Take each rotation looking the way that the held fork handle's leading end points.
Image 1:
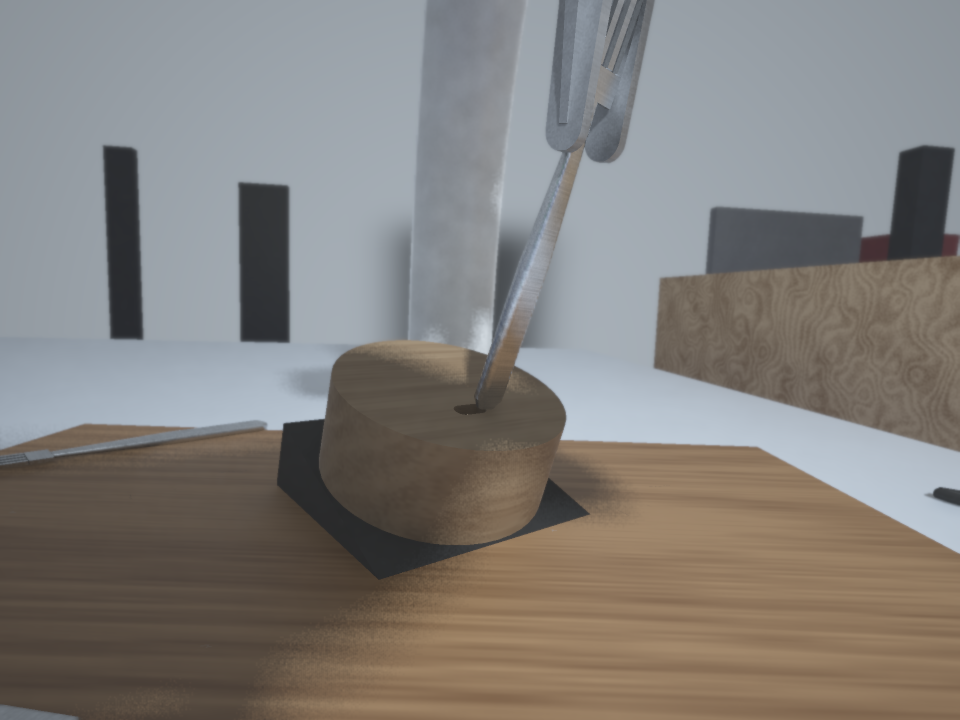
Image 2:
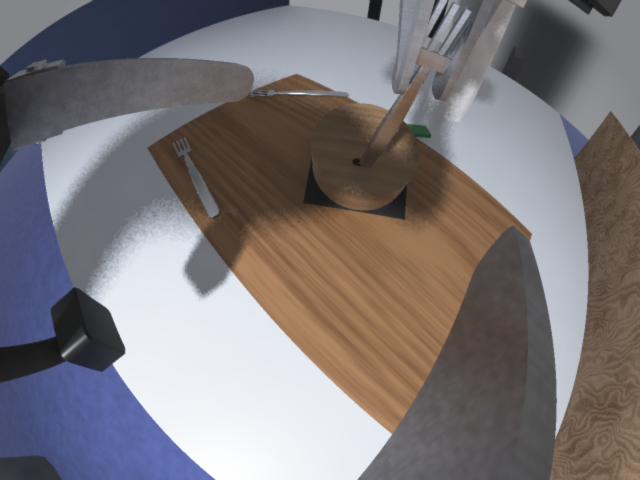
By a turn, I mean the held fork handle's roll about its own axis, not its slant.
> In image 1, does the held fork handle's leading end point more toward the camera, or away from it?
away
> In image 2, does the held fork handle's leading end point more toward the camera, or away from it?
away
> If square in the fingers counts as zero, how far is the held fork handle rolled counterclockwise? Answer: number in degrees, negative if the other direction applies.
-7
